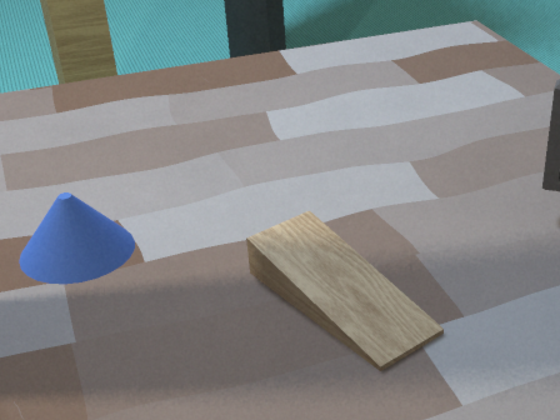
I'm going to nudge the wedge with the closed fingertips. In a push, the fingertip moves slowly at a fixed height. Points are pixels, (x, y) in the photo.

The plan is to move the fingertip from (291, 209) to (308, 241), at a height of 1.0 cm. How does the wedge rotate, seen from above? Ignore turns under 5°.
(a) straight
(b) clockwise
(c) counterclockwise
a
